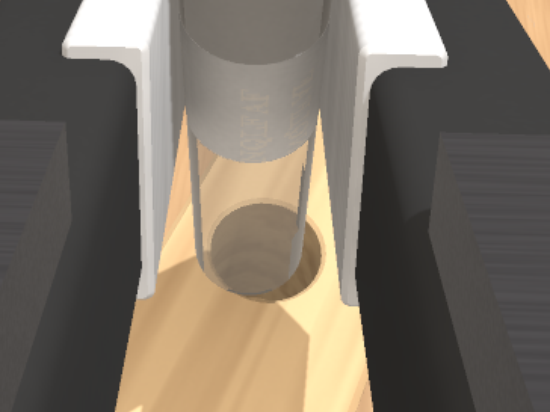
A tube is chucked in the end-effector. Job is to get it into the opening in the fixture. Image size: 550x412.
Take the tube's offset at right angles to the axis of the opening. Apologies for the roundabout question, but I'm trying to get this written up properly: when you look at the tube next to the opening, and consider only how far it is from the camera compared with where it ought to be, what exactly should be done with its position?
Move it farther from the camera

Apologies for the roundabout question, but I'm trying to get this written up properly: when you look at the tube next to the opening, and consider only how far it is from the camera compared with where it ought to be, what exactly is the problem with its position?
It's too close to the camera

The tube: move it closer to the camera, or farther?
Farther

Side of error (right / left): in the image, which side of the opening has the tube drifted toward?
Left

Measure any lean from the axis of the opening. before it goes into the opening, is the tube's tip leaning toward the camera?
no

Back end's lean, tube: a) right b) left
b
